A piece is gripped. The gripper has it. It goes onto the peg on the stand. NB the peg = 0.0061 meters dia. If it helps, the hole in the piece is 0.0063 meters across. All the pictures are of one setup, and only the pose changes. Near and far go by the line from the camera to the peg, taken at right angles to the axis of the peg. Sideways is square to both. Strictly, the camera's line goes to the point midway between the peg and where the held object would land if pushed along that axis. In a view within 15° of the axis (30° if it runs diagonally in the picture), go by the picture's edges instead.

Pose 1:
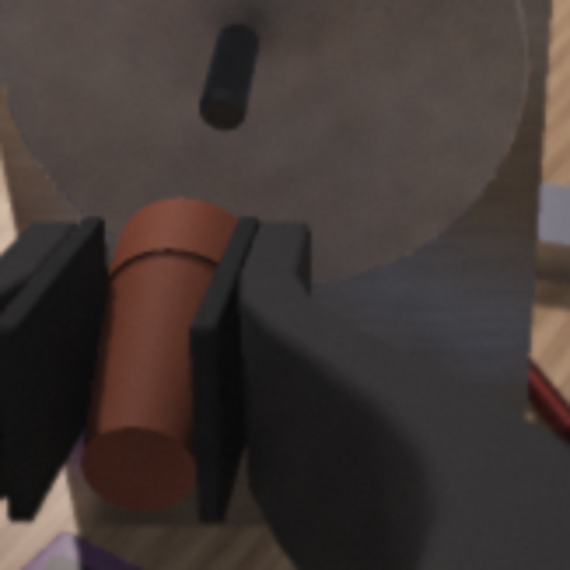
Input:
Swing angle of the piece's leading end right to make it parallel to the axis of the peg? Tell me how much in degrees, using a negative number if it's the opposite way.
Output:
0
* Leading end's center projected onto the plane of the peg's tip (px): (221, 113)

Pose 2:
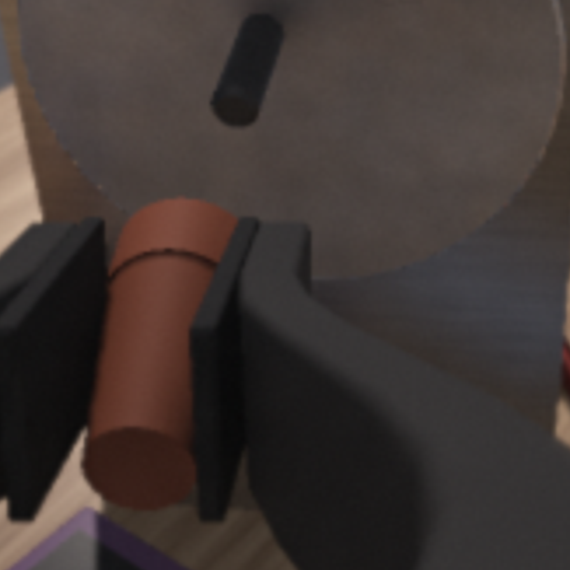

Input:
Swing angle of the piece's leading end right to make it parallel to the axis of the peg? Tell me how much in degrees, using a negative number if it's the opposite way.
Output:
4
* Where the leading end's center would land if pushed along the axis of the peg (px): (235, 126)

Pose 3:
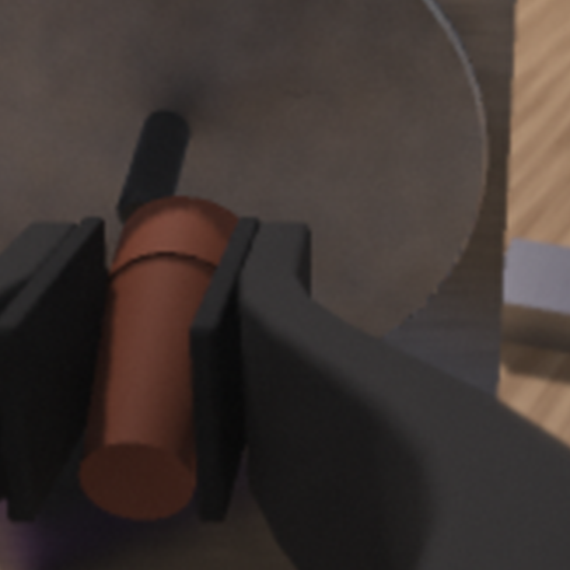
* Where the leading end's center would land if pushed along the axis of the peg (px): (200, 204)
